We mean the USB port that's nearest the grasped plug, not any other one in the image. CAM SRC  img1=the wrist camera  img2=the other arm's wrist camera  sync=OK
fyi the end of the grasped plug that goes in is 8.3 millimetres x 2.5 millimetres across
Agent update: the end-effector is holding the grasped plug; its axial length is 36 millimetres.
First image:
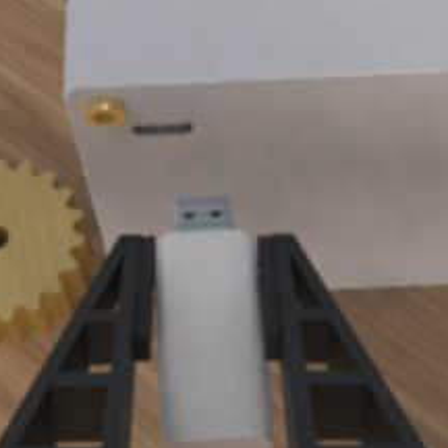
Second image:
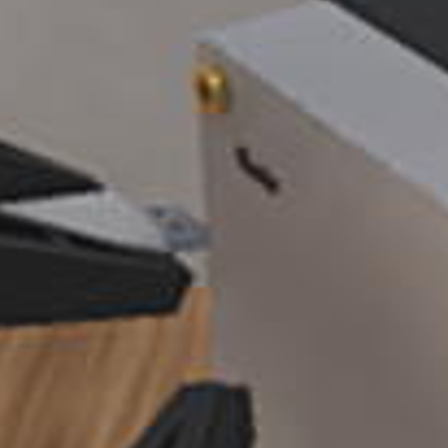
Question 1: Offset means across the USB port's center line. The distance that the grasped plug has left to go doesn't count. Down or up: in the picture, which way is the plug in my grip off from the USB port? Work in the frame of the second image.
down

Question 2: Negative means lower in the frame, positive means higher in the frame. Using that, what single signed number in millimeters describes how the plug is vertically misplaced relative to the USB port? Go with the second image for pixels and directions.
-3.4 mm

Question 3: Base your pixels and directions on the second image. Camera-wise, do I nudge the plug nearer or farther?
farther

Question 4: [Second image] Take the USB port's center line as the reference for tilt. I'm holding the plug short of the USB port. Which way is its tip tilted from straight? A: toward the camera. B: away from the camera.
B

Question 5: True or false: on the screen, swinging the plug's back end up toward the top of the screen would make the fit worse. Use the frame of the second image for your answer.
True

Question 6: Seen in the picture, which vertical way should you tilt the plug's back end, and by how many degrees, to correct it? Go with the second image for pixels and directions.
Down, 9.9°

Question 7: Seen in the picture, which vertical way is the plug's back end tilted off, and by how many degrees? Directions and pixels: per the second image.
Up, 9.9°
